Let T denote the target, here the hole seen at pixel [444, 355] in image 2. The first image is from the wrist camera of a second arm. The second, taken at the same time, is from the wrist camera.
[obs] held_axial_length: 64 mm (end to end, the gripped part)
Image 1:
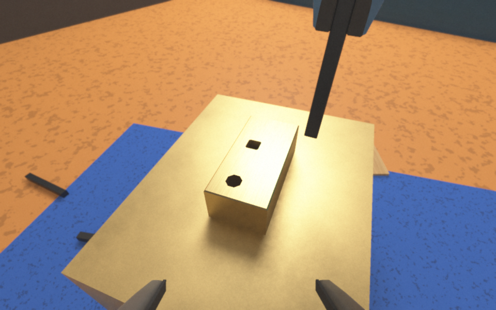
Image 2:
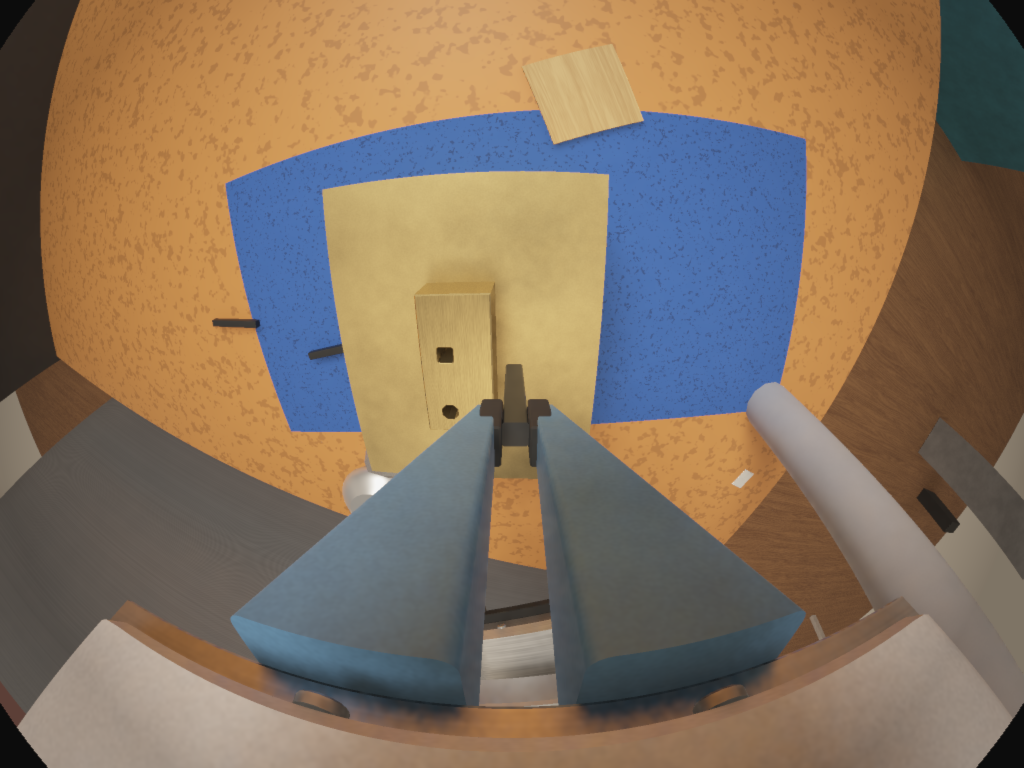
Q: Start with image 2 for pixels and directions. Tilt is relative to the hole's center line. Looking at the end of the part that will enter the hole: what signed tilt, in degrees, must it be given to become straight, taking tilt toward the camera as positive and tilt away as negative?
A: 11°

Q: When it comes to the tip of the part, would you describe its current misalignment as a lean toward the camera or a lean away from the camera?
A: Away

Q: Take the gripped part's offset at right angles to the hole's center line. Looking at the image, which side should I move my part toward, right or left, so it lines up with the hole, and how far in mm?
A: Left, 32 mm

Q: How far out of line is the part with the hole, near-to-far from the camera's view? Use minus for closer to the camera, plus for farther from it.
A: -10 mm

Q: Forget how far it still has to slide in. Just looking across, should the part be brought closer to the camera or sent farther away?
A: farther away

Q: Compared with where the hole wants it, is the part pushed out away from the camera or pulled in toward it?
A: Pulled in
